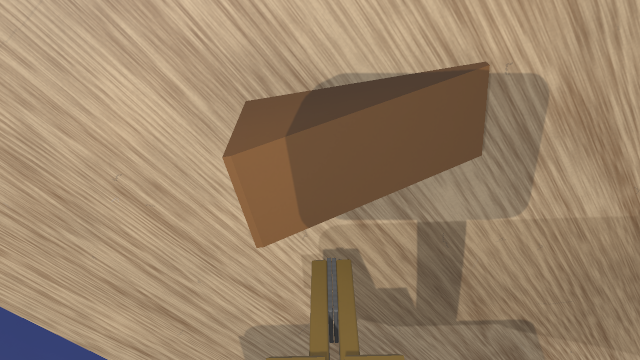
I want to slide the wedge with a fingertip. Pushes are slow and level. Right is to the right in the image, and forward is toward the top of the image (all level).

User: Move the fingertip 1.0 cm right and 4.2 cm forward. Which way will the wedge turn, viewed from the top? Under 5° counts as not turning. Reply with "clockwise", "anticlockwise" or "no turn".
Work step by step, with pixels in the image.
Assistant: The push goes from [331, 273] to [367, 177].
In the image, it goes mostly up.
The center of mass is at [337, 149]. Projected to the push's height, it's at [338, 156].
The push's line passes right of the center of mass.
Pushing up, right of the center of mass, turns it counterclockwise.
Answer: anticlockwise

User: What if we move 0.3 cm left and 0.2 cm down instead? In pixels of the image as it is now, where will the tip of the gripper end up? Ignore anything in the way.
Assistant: [322, 271]

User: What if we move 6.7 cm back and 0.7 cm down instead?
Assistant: [328, 357]

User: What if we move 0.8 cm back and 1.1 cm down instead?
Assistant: [330, 266]
